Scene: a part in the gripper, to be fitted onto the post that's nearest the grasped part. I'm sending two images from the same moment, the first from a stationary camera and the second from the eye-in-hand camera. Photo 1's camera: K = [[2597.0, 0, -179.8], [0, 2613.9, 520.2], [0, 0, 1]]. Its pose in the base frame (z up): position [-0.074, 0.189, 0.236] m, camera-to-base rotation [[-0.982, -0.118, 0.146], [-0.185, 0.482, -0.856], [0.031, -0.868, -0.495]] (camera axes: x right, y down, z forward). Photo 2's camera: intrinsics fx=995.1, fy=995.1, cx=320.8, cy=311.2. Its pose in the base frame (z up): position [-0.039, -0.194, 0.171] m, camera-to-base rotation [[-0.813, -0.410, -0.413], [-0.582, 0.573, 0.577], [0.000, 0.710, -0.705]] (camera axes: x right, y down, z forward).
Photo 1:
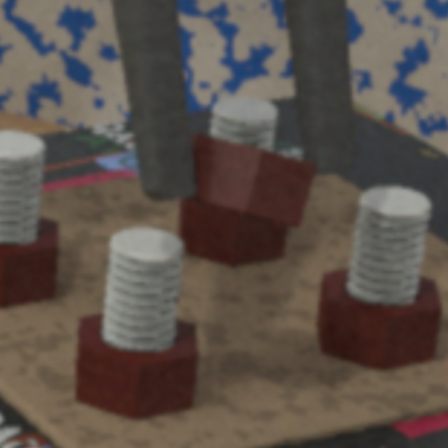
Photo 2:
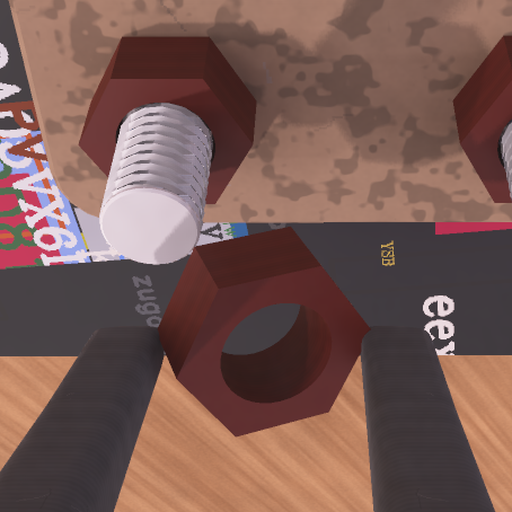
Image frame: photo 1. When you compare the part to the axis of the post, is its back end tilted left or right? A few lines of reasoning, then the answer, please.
Leading end at (235, 212)
10 mm back along its center line: (256, 137)
If it were straight, that would be at (243, 140)
The difference has a component of 12.4 px right
At about 7.71 px/mm, that's 12.4 / 7.71 = 1.6 mm
Its back end leans asin(1.6 / 10) = 9° that way, so its leading end points left
Final answer: Right
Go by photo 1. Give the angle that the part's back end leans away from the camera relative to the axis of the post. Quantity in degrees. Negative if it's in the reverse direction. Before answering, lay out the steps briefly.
If it were straight, the part would be seen about 68° from end-on
It's seen about 91° from end-on
Its back end leans 91 - 68 = 23° away from the camera, so its leading end points toward the camera
Final answer: 23
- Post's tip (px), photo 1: (147, 242)
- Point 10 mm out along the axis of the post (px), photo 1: (154, 171)
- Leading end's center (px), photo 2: (249, 308)
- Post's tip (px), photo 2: (149, 229)
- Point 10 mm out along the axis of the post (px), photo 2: (136, 302)
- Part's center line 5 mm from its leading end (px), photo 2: (265, 334)
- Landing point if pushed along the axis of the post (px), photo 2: (252, 272)
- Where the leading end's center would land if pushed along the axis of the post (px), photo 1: (231, 247)
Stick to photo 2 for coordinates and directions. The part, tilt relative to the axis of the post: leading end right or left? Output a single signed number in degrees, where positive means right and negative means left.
-18
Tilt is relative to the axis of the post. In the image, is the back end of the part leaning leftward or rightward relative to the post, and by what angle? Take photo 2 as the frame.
Rightward, 18°
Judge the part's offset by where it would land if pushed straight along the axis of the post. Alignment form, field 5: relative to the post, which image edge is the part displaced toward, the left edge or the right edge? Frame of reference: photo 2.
Right edge
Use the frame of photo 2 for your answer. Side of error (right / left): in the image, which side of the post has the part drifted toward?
Right
